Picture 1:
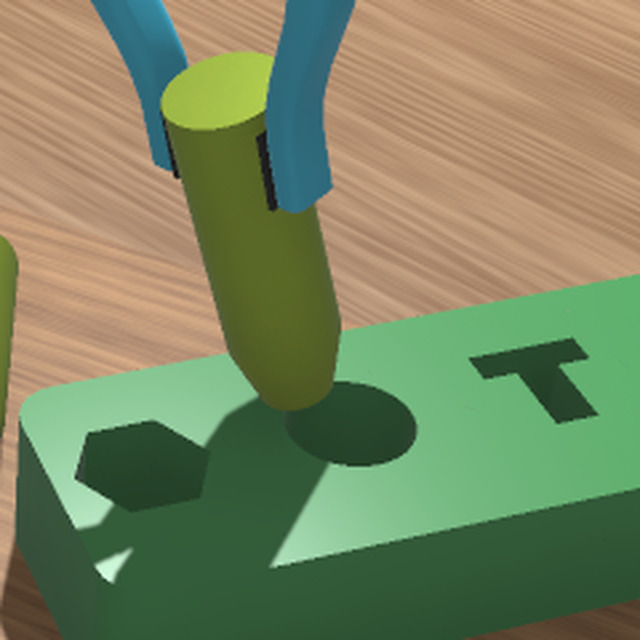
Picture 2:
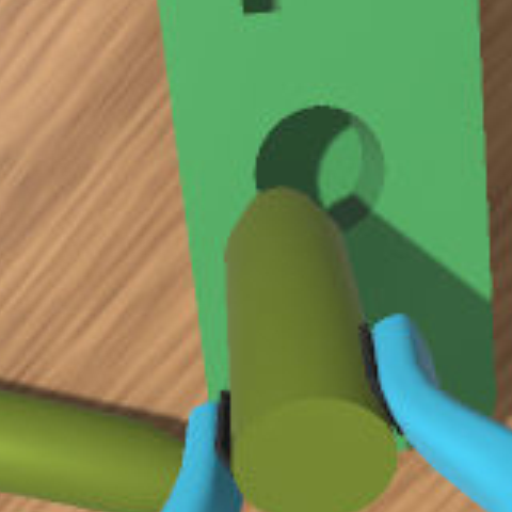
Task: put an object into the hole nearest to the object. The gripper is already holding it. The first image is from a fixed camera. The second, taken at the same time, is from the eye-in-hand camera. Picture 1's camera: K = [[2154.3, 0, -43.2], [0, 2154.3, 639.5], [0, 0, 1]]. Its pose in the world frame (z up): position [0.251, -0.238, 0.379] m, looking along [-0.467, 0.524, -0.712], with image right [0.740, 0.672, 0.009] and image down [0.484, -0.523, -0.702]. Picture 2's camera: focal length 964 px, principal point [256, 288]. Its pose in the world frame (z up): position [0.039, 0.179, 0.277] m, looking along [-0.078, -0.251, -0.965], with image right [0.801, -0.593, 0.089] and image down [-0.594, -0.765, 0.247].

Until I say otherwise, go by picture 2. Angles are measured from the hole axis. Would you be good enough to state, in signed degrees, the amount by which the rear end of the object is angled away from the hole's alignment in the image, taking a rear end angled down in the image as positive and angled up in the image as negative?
+17°

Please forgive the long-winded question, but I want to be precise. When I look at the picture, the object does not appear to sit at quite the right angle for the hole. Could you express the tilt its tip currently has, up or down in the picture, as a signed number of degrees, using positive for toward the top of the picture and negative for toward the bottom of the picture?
+17°

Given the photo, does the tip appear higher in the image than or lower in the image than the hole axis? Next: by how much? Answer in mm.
11.1 mm lower

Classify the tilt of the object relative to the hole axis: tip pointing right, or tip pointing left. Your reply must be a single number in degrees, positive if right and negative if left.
2
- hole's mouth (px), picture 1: [350, 423]
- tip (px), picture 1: [296, 384]
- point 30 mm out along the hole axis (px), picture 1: [368, 324]
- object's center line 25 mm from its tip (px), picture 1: [277, 307]
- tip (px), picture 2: [280, 221]
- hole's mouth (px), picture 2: [320, 172]
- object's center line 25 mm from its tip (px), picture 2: [287, 273]
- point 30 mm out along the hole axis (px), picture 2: [341, 190]
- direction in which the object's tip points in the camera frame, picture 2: [-0.05, -0.53, 0.85]
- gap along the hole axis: 5.3 mm
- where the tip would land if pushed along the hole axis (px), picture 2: [277, 217]
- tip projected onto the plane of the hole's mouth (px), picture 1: [293, 401]

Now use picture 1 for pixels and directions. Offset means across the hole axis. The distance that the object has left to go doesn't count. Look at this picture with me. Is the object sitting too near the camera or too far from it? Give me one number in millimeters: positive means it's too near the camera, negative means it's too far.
-5.1 mm
